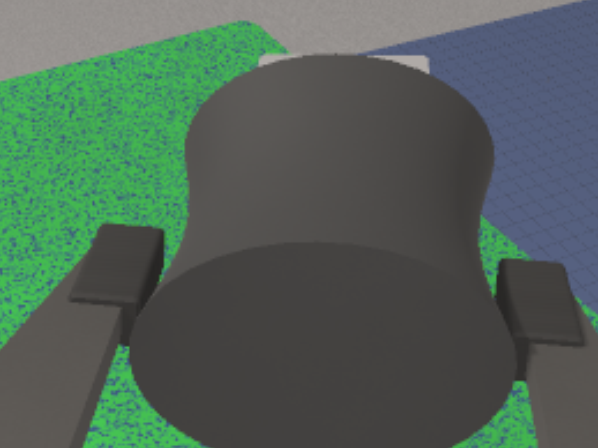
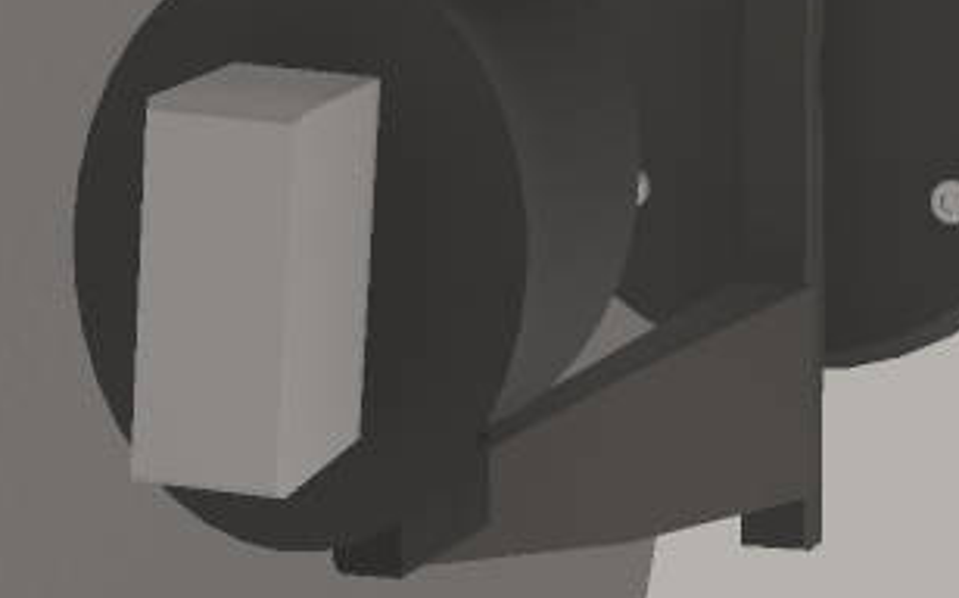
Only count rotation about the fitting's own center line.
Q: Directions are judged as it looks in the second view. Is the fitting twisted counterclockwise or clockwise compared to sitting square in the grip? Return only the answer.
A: clockwise
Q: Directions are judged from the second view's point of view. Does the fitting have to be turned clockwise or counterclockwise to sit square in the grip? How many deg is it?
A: 5 degrees counterclockwise
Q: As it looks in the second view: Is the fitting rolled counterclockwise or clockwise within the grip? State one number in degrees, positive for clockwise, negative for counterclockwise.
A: 5
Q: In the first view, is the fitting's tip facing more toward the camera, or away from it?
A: away
